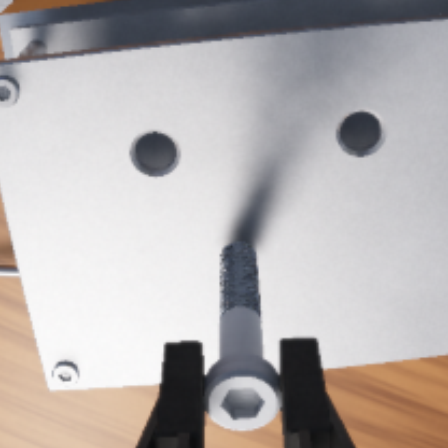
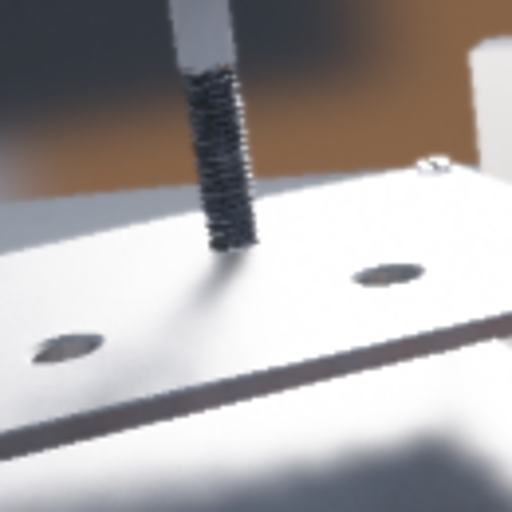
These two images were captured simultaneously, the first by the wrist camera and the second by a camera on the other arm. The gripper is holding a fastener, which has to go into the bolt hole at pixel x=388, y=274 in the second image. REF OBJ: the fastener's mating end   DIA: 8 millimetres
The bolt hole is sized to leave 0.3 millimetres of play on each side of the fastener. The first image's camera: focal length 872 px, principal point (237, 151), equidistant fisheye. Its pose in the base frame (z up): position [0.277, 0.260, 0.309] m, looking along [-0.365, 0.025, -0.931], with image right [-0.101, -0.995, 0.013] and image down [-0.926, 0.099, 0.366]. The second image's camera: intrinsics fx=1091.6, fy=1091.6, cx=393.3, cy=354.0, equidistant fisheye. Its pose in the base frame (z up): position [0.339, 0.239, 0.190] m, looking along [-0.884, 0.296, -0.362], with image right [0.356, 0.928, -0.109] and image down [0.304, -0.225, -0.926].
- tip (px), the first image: (238, 257)
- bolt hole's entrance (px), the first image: (155, 153)
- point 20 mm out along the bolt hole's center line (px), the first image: (146, 195)
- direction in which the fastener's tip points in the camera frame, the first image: [-0.01, -0.37, 0.93]
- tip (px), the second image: (234, 246)
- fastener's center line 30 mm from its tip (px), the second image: (203, 36)
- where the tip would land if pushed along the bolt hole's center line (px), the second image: (236, 254)
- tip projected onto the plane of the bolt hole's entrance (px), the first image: (238, 254)
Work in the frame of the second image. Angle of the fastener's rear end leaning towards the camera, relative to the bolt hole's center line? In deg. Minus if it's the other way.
0
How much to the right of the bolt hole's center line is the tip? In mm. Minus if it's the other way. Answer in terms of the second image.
-20
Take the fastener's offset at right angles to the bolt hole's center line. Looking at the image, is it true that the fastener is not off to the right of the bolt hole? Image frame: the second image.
Yes
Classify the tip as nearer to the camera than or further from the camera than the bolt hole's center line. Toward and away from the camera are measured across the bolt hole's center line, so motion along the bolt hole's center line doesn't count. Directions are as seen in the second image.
further
